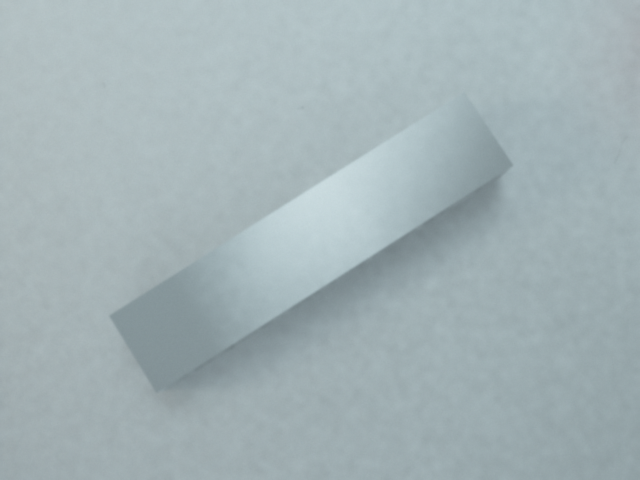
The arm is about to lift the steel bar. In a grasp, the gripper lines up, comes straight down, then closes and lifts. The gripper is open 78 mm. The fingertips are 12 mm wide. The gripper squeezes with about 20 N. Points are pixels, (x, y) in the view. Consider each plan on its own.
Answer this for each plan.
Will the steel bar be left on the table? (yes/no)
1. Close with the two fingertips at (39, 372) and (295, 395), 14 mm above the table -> yes
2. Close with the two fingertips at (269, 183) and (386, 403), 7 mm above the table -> no
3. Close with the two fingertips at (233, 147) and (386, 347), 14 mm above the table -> no
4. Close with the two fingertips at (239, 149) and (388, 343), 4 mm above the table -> no
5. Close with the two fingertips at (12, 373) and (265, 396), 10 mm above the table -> yes
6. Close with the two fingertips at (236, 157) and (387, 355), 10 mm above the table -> no
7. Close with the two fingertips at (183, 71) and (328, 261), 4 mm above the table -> yes
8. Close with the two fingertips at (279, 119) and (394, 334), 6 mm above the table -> no
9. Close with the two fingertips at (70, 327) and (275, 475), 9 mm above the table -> yes
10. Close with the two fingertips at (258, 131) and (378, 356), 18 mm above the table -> no
